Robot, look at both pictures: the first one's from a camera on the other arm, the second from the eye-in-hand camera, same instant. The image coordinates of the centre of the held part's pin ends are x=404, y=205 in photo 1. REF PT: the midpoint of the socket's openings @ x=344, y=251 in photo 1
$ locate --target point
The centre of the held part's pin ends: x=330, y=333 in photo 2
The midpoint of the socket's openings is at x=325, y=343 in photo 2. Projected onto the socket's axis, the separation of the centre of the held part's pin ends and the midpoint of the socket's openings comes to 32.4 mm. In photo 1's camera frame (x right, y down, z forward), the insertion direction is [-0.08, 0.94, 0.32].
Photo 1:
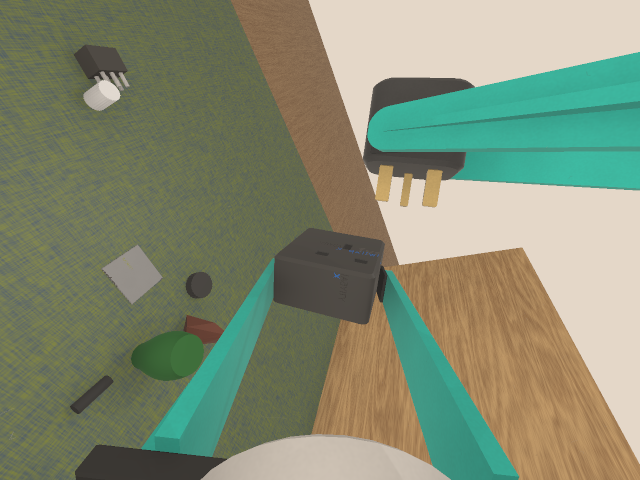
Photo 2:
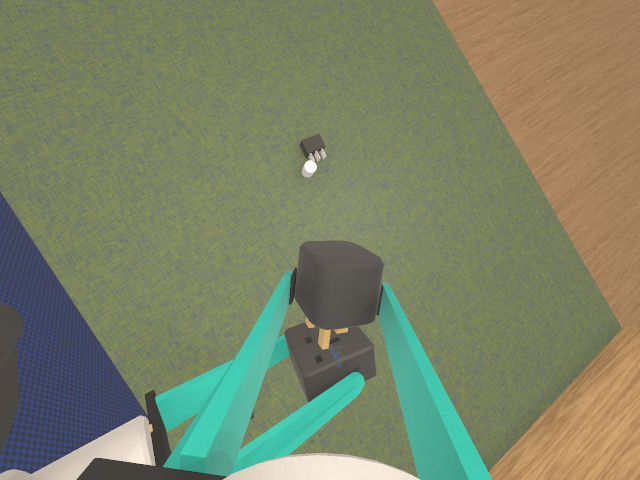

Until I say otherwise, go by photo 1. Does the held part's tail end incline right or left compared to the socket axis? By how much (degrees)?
0.1° right

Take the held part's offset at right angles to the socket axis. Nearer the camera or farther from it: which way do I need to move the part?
Farther from it.

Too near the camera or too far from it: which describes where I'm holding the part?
Too near the camera.

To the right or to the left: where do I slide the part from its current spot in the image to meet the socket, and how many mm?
To the left, 28 mm

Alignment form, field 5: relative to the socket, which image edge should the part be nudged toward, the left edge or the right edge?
Left edge

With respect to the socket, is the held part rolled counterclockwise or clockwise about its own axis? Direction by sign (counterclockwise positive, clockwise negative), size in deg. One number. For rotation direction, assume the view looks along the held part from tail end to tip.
+1.1

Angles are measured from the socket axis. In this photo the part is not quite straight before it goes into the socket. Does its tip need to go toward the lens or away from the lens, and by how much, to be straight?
Away from the lens, 16.3°
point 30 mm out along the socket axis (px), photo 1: x=350, y=200
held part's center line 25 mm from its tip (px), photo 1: x=411, y=156
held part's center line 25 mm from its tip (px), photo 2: x=334, y=297
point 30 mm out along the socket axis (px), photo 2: x=319, y=311
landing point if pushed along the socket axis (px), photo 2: x=336, y=372
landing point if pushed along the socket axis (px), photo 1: x=393, y=262
